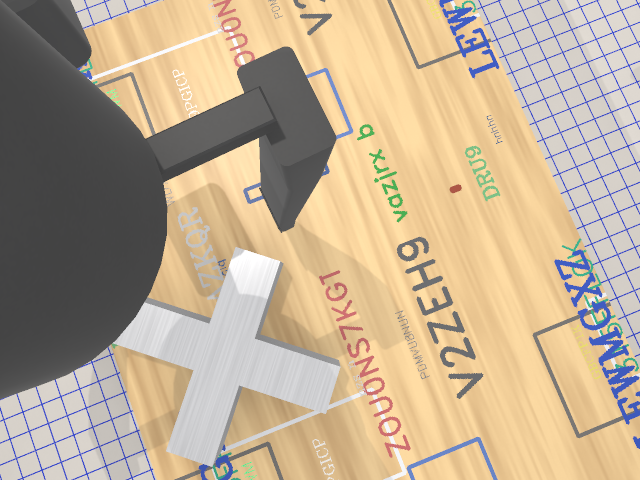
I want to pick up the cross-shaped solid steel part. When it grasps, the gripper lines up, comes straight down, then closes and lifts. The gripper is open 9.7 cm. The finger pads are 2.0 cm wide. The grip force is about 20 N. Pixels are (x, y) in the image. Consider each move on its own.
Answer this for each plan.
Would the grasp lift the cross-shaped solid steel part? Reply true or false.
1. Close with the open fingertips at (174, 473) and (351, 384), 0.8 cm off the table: false
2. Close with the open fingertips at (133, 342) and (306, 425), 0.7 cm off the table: false
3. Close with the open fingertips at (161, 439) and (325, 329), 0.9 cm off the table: true
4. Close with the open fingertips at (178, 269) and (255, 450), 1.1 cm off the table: true
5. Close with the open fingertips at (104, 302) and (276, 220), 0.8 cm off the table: false
